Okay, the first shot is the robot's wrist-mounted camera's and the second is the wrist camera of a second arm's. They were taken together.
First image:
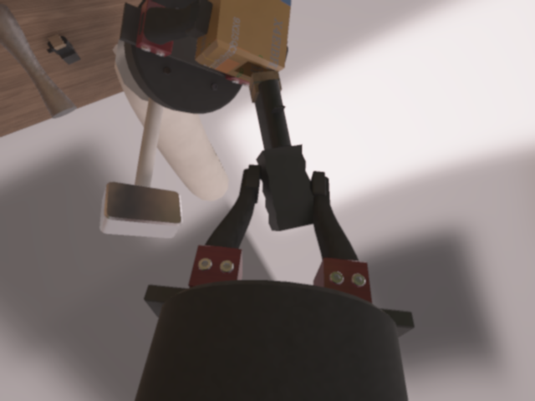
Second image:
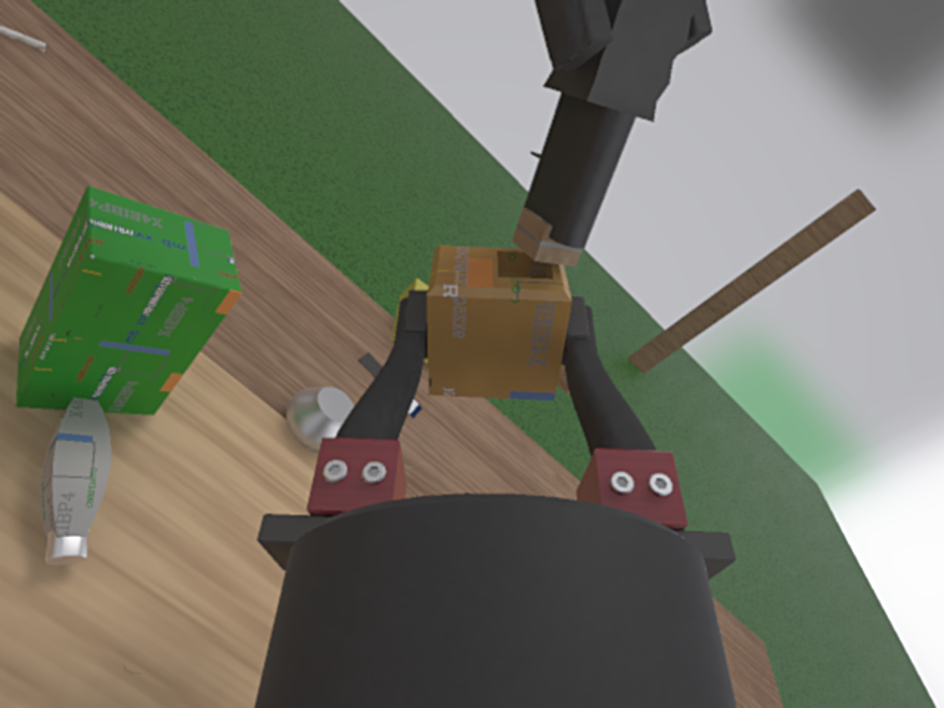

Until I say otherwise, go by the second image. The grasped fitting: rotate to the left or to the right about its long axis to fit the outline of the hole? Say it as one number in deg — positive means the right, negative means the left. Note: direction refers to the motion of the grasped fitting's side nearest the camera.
-23
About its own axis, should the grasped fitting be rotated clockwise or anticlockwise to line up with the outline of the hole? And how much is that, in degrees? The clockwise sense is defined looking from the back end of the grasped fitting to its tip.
23° clockwise
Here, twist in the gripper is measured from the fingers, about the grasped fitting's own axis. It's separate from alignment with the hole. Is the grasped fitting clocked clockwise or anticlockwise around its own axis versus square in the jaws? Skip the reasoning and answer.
Clockwise
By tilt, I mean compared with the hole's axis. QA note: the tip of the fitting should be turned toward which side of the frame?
Right
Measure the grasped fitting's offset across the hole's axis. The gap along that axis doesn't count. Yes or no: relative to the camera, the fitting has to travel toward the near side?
Yes
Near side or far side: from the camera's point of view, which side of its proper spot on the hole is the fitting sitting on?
Far side
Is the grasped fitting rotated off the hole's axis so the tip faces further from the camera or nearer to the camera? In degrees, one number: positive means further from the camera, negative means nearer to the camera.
-12
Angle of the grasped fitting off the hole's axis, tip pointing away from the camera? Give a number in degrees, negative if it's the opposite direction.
-12
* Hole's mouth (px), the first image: (253, 71)
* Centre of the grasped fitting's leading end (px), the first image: (262, 78)
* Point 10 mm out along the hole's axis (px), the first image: (251, 90)
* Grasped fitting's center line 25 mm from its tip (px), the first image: (272, 125)
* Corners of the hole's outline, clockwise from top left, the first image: (233, 70), (248, 60), (273, 71), (257, 80)
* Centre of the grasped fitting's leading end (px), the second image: (543, 254)
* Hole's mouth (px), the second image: (524, 264)
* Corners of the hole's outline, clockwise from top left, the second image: (497, 250), (548, 253), (553, 279), (498, 276)
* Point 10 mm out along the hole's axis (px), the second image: (528, 230)
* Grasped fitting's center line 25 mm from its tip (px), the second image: (576, 161)
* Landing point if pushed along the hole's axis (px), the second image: (542, 262)
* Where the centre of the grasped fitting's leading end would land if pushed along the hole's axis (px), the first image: (263, 73)
